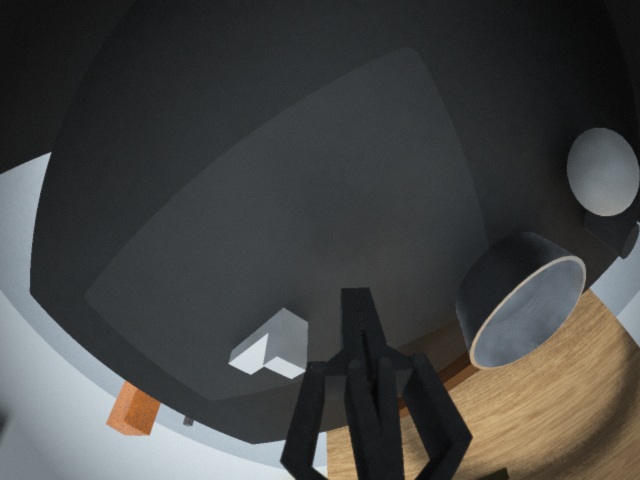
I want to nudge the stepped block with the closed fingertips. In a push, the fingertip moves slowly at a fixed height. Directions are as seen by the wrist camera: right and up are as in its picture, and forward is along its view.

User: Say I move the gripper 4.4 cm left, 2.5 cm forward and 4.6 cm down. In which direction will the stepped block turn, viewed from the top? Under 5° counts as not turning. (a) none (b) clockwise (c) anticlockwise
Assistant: a

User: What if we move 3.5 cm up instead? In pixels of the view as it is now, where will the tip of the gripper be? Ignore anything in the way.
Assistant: [354, 241]

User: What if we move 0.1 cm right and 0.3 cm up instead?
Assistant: [355, 298]
